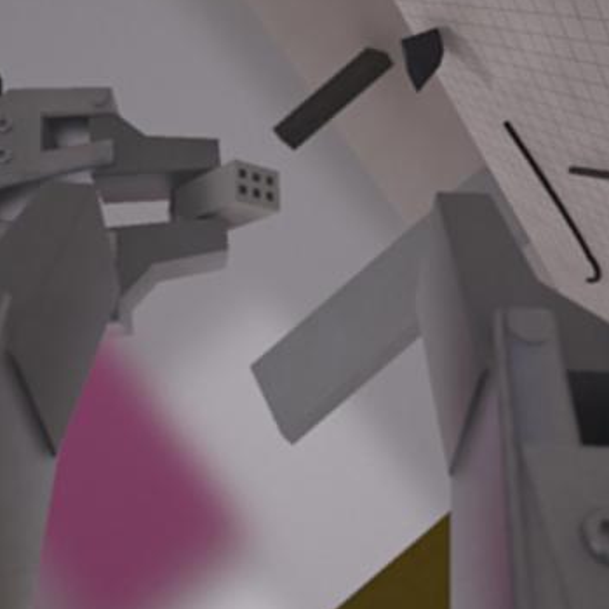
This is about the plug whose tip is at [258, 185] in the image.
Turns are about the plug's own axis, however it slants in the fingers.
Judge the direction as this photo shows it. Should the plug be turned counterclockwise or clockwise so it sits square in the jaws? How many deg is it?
counterclockwise, 4 degrees
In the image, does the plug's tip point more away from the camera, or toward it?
toward
